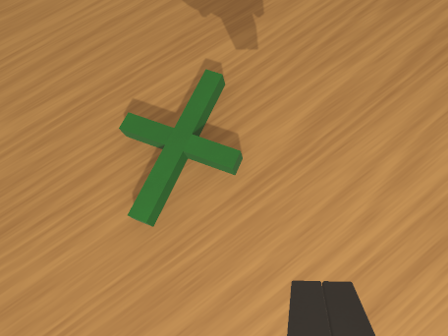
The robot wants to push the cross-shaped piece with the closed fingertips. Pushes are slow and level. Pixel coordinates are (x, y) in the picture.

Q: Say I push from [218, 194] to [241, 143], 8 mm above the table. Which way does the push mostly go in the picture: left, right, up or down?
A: up

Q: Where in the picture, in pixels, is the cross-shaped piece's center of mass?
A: [181, 143]

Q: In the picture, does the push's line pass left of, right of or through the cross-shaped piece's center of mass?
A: Right of it

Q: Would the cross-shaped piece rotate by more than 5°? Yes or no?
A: Yes
